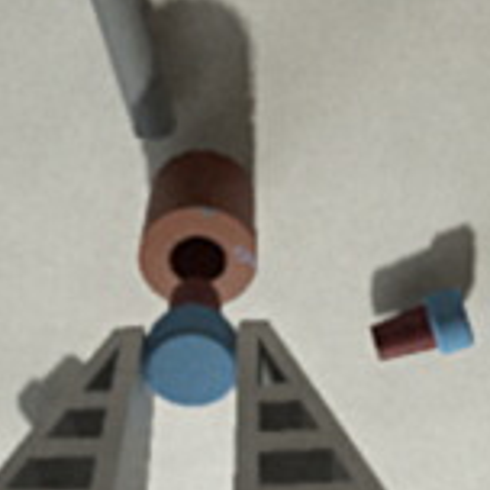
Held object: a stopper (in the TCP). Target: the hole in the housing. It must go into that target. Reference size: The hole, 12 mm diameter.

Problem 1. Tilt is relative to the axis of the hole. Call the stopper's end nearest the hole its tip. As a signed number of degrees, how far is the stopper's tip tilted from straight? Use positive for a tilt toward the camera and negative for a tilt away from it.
-7°
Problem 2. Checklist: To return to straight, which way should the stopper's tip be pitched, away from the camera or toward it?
The tip should be pitched 7° toward the camera.
